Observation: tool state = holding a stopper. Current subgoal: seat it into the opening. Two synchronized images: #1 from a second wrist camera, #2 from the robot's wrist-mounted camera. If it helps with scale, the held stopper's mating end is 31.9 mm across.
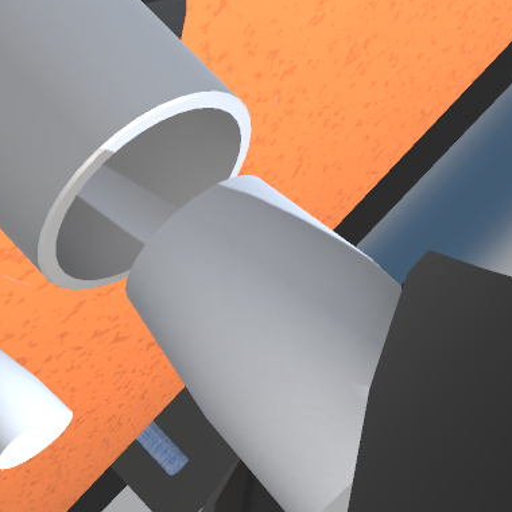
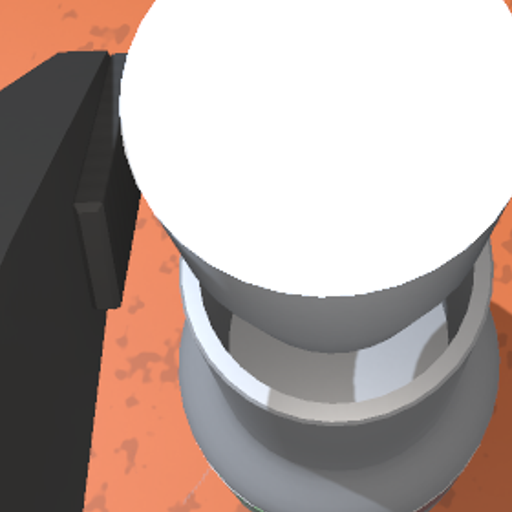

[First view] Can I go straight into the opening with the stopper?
Yes. It's lined up and straight, so slide it straight in.
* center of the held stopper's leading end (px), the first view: [198, 242]
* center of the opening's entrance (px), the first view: [155, 199]
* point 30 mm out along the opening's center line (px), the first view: [297, 346]
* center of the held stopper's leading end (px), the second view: [333, 238]
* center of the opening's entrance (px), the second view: [336, 261]
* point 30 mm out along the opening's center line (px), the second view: [334, 171]
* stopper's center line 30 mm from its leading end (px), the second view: [330, 135]
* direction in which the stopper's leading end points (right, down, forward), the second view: [-0.01, 0.46, 0.89]
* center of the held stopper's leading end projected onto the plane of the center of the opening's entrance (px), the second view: [334, 262]
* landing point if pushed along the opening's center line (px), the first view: [155, 197]
